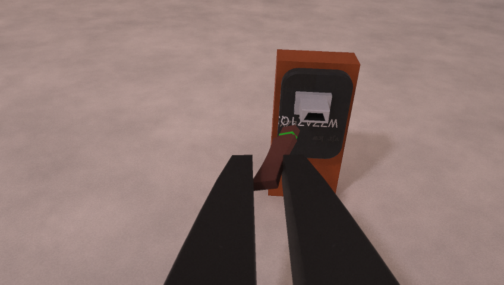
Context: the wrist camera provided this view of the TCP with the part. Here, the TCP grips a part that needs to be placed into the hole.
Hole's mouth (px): (315, 116)
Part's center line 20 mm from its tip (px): (279, 151)
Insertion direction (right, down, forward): [0.05, -0.53, 0.84]
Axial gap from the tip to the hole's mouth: 6 mm
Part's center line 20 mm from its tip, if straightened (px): (292, 155)
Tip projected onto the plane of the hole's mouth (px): (289, 122)
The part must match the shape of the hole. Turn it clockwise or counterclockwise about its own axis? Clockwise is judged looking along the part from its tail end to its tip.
Clockwise
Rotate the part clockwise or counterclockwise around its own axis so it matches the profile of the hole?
Clockwise
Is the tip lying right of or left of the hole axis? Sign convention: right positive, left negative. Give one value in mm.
-11
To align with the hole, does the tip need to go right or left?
Right
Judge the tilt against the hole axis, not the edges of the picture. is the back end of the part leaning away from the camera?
no
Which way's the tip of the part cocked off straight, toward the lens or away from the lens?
Away
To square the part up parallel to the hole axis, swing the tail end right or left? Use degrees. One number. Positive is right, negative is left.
+13
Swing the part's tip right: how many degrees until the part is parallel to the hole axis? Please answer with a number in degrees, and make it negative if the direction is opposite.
-13
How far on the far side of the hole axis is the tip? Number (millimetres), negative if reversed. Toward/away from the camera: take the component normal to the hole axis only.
+1
